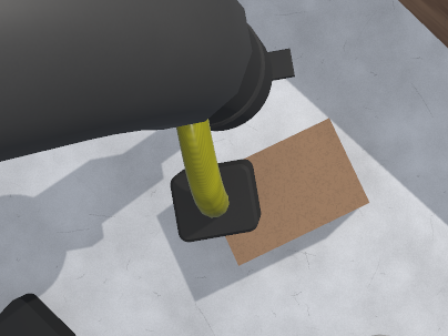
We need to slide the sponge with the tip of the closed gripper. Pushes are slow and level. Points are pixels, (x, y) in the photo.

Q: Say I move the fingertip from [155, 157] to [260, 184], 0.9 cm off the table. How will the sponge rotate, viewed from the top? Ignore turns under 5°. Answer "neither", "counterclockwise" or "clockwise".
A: counterclockwise
